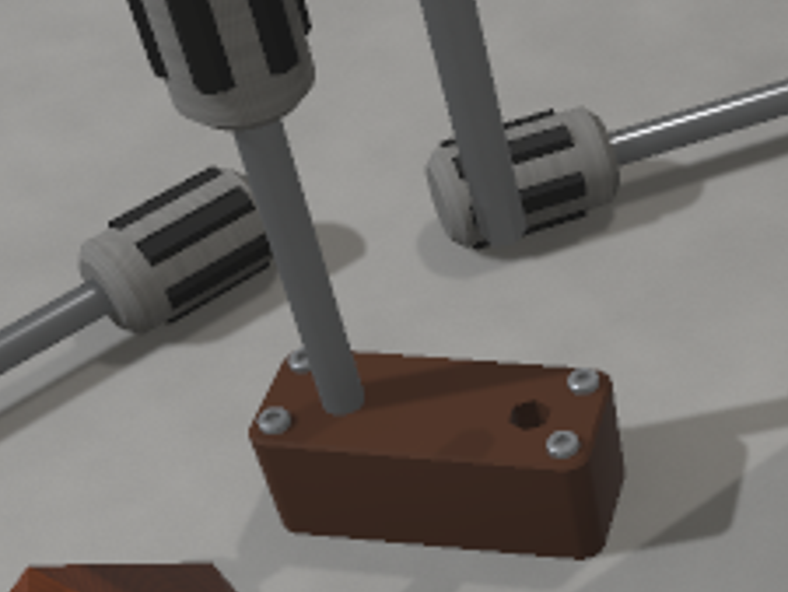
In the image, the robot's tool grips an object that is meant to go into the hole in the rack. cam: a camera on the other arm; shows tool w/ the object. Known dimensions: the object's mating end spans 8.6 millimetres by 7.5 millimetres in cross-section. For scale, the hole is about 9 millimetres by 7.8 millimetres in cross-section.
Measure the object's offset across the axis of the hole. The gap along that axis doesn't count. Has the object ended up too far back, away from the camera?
Yes

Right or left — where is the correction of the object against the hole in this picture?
Left

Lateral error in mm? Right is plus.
1.9 mm

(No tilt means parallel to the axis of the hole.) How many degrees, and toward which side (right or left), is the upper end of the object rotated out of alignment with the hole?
2.0° to the left

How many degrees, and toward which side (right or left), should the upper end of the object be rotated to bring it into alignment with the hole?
2.0° to the right

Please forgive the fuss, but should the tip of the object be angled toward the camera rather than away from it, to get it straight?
Yes

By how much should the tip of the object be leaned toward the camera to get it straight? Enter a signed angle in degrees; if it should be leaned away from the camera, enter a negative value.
5.9°

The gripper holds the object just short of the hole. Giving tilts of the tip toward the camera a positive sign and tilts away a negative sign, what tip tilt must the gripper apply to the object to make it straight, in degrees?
+5.9°
